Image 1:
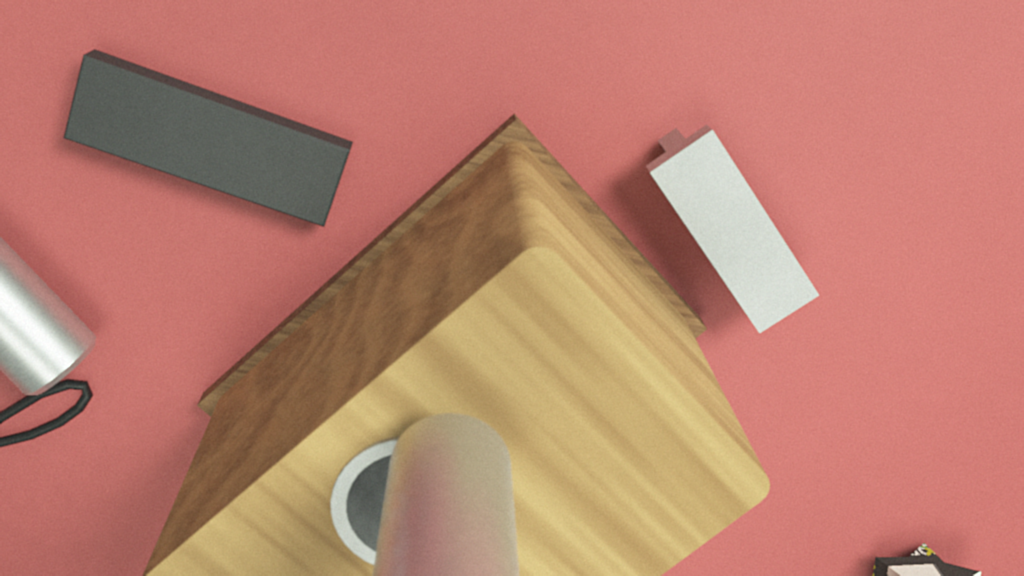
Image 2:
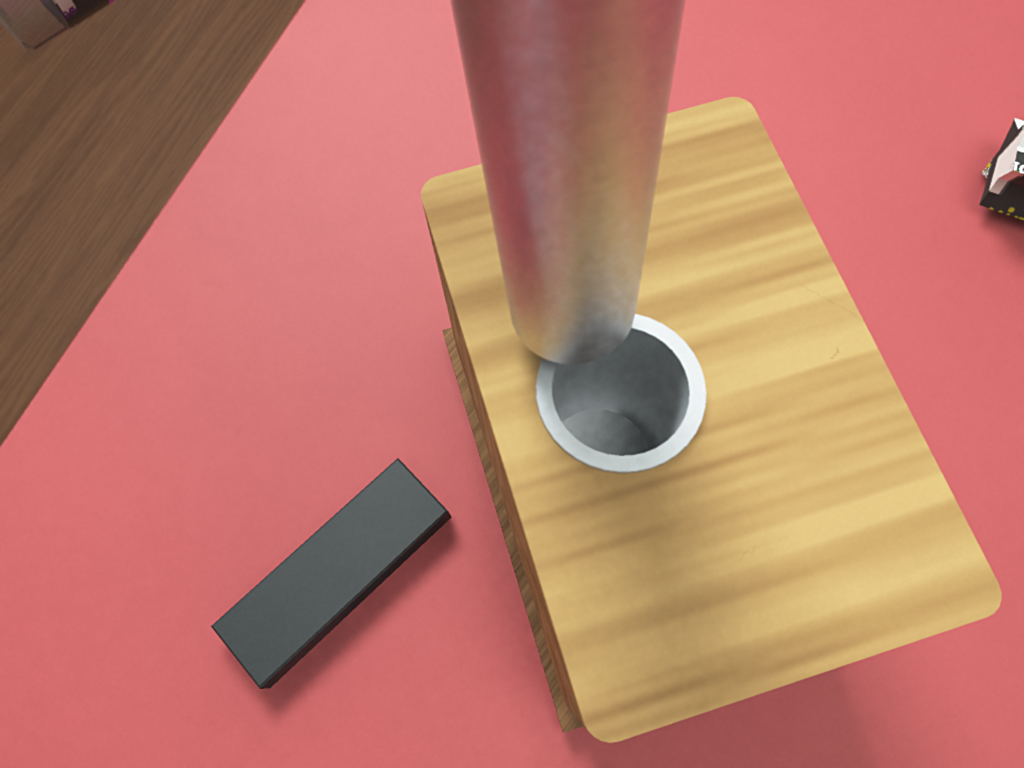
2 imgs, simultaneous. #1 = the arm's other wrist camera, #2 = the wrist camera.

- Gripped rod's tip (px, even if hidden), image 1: (450, 463)
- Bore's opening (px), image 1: (410, 507)
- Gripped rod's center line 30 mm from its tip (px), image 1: (446, 559)
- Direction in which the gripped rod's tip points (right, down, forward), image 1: [-0.04, -0.32, 0.95]
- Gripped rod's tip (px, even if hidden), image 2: (572, 310)
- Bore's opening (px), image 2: (620, 389)
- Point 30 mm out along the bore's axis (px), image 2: (644, 315)
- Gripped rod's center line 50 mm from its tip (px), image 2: (569, 115)
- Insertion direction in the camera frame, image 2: [0.02, 0.35, 0.94]
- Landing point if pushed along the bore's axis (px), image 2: (570, 324)
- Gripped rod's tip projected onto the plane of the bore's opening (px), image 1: (450, 447)
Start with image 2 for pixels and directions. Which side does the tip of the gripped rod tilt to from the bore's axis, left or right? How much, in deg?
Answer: Right, 3 degrees
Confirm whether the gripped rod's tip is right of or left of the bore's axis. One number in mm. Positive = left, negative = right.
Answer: 11
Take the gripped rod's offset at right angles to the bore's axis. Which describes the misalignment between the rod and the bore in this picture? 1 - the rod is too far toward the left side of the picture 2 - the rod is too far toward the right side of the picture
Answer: 1
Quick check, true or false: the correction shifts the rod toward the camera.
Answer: True
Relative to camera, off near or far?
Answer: Far
